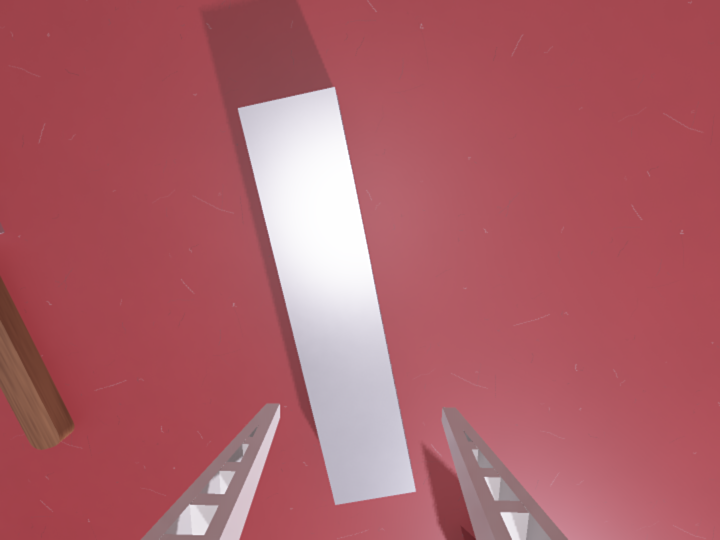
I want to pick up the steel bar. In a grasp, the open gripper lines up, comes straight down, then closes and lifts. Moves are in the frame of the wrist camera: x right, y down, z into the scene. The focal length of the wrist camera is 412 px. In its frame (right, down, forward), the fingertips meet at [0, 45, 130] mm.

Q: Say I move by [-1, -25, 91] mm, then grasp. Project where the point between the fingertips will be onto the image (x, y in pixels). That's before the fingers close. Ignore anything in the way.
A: [359, 307]

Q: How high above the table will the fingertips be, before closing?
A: 5 mm

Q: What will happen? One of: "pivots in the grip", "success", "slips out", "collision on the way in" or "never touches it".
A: collision on the way in

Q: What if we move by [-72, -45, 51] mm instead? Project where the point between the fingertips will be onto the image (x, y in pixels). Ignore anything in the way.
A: [195, 269]

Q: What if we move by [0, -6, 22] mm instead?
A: [360, 375]

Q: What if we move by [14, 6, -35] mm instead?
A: [419, 491]
